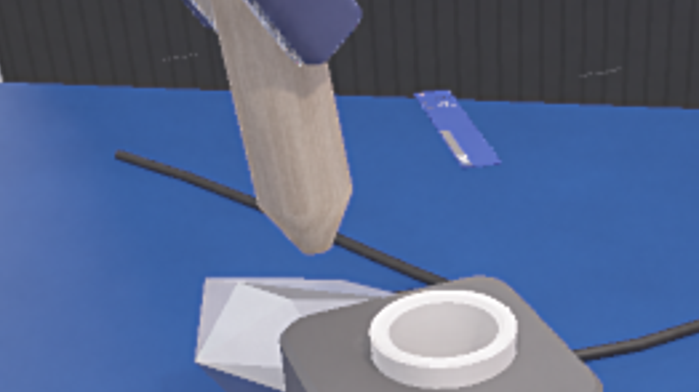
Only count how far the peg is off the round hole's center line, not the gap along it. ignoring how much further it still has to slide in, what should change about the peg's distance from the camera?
make it closer
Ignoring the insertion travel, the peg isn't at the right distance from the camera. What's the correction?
Bring it closer to the camera.
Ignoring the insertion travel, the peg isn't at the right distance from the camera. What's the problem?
It's too far from the camera.
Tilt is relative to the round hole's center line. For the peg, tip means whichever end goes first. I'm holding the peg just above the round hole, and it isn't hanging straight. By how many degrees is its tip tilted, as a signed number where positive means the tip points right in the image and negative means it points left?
6.1°
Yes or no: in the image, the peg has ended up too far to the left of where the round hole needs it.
Yes
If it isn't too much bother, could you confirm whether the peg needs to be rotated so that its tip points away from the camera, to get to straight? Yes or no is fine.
Yes
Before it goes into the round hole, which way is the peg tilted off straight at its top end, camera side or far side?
Far side
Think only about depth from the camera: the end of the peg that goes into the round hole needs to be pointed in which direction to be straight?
Away from the camera
